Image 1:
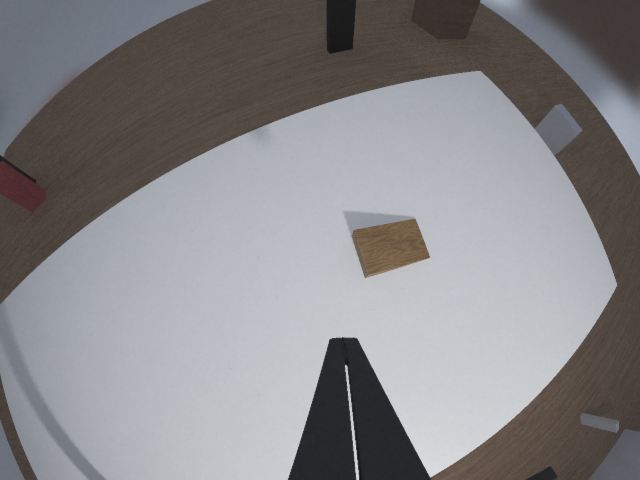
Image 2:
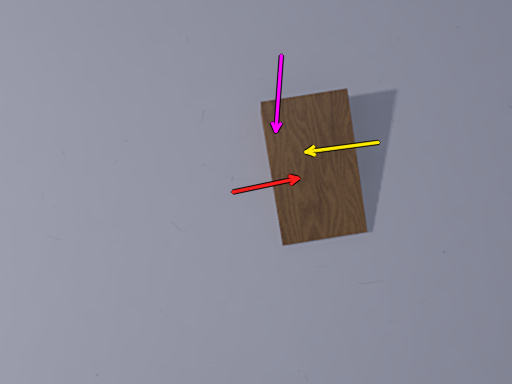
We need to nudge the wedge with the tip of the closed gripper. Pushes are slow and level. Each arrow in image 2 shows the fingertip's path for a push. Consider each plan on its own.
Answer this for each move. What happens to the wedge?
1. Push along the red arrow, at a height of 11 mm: It slides, and turns counterclockwise by about 10° (seen from above).
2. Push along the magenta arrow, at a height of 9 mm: It slides, and turns counterclockwise by about 20° (seen from above).
